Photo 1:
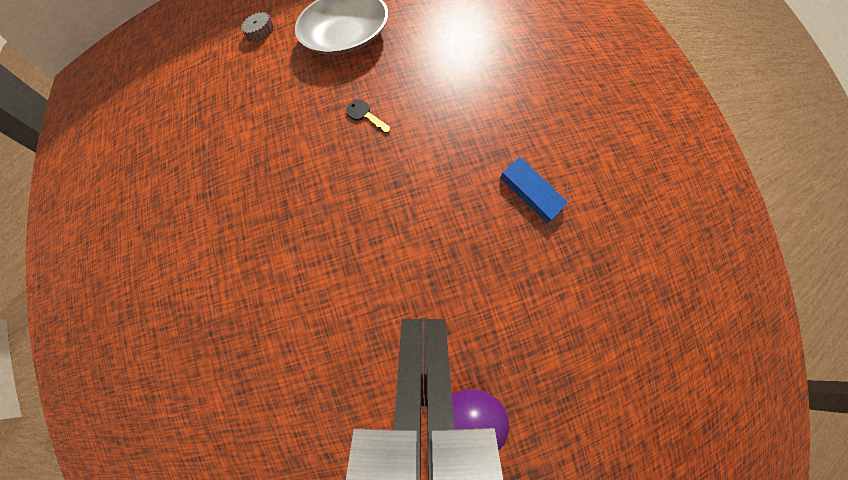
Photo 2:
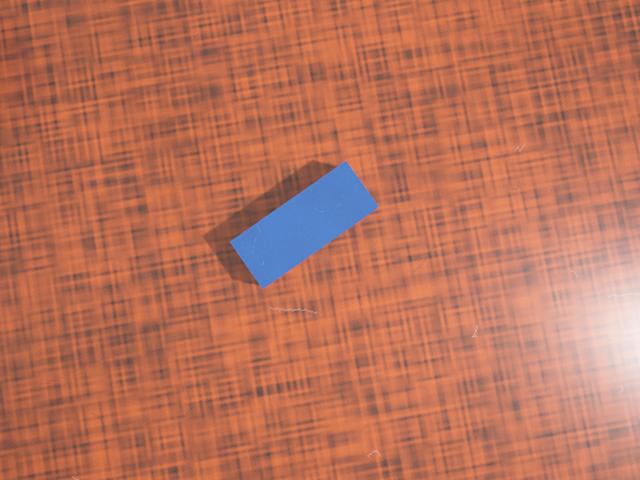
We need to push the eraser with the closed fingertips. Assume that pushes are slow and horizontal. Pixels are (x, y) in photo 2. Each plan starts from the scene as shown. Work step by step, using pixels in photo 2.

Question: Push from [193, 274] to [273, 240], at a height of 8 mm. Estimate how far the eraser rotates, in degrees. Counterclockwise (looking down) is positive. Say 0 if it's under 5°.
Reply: Center of mass: [305, 225]
Looking along the push, its line passes 1 mm right of the center of mass.
That leaves almost no lever to turn it.
Answer: 0

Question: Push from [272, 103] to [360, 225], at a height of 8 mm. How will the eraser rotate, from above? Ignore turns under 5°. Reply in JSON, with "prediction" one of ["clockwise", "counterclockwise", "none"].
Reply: Center of mass: [305, 225]
Looking along the push, its line passes 19 mm left of the center of mass.
Pushing on the left turns it clockwise.
Answer: {"prediction": "clockwise"}
